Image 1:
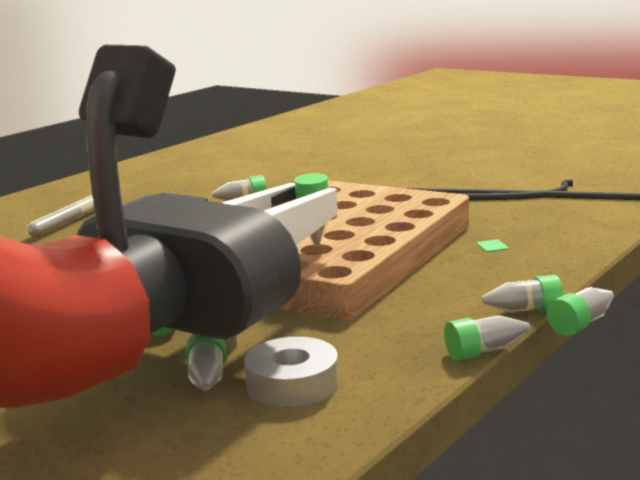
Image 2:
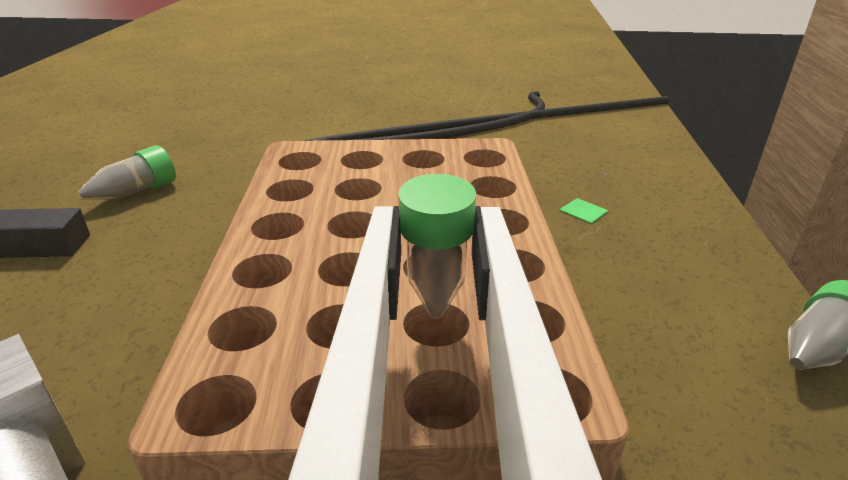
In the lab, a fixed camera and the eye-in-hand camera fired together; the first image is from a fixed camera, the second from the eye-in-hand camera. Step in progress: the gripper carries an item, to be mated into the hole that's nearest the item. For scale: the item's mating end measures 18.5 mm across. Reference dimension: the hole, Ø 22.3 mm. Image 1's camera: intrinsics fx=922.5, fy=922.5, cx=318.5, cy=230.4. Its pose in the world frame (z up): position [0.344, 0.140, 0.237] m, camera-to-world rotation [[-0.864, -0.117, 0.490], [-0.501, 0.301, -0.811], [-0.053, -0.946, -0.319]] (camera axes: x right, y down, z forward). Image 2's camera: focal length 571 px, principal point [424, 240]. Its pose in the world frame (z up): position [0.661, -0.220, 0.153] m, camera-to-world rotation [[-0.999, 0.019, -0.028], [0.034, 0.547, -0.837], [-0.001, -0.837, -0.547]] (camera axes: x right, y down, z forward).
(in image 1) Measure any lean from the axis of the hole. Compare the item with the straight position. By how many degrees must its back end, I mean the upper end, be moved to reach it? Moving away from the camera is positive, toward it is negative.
+2.1°
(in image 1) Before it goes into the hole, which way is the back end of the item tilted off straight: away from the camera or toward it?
The back end is tilted 2.1° toward the camera.
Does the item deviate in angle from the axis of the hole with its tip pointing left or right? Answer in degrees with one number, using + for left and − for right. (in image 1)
-1.8
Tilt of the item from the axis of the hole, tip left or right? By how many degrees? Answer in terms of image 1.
right, 1.8°
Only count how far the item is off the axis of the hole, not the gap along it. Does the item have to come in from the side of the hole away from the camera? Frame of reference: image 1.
Yes
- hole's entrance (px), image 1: [316, 249]
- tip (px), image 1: [317, 244]
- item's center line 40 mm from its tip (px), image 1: [312, 189]
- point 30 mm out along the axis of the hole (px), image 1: [313, 207]
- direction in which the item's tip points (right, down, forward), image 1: [0.08, 0.93, 0.35]
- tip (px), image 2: [436, 314]
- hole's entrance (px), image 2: [436, 323]
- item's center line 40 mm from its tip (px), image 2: [437, 214]
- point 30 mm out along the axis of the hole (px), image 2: [437, 249]
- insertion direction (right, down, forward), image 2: [0.00, 0.84, 0.55]
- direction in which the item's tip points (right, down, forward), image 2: [0.01, 0.81, 0.59]
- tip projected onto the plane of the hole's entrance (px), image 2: [436, 320]
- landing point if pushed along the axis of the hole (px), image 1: [317, 249]
